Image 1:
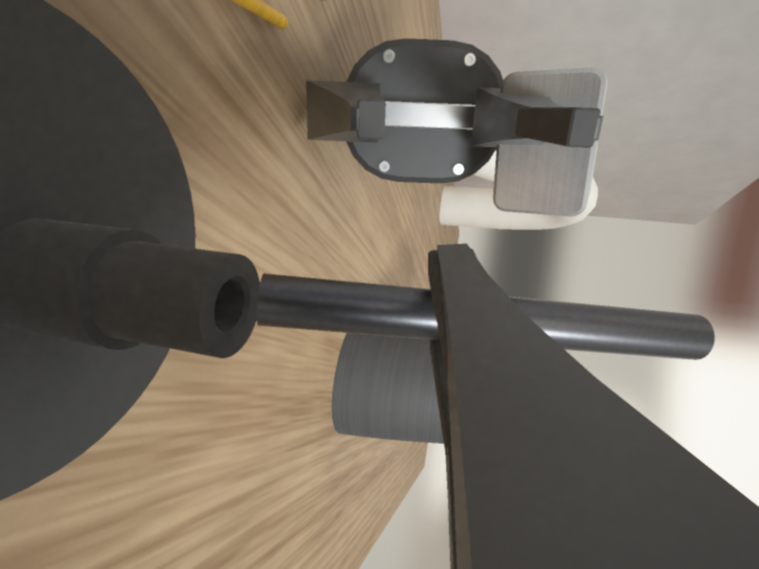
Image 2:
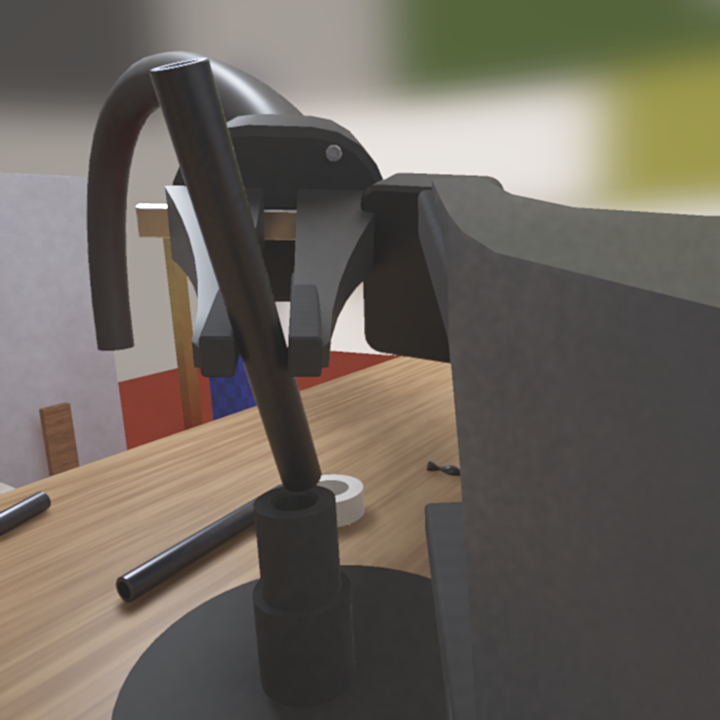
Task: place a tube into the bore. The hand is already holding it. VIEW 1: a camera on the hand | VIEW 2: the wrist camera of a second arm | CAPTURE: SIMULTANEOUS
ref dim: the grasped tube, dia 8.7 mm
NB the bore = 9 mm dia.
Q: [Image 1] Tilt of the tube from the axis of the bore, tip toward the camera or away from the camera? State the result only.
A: Toward

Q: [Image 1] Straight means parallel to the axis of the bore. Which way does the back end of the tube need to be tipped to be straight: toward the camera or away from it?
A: The back end needs to be tipped toward the camera.

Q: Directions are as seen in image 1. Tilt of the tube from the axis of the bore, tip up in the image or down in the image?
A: Down

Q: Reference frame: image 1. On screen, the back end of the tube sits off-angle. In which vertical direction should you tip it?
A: Down

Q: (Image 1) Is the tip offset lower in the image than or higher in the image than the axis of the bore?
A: Higher

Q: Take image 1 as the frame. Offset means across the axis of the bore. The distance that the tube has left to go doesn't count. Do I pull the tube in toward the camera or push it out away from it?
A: Push it out away from the camera, 1 mm.
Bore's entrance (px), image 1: [233, 306]
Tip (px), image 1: [261, 299]
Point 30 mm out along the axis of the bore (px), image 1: [407, 333]
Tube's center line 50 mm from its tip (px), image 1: [544, 324]
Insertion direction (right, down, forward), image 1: [-0.96, -0.13, 0.24]
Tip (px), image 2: [301, 477]
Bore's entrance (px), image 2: [294, 500]
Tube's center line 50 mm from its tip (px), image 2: [237, 262]
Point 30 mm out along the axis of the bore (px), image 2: [283, 364]
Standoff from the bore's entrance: 5 mm
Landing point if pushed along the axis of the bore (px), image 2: [303, 500]
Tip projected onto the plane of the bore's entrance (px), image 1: [233, 295]

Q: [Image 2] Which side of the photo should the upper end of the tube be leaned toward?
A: The right.

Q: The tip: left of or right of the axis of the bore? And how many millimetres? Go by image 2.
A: Right, 2 mm

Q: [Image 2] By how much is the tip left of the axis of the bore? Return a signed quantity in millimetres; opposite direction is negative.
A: -2
